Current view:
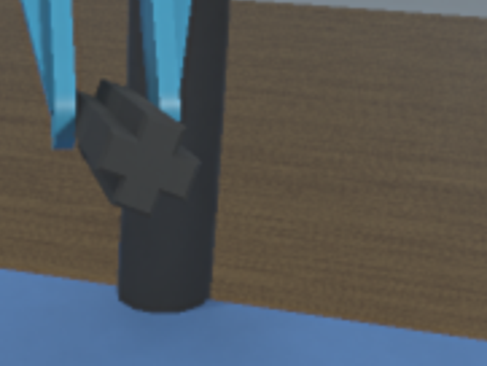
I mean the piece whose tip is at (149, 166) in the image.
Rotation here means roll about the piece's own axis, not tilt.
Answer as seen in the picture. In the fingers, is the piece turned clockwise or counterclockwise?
clockwise

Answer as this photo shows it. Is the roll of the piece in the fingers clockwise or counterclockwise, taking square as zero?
clockwise
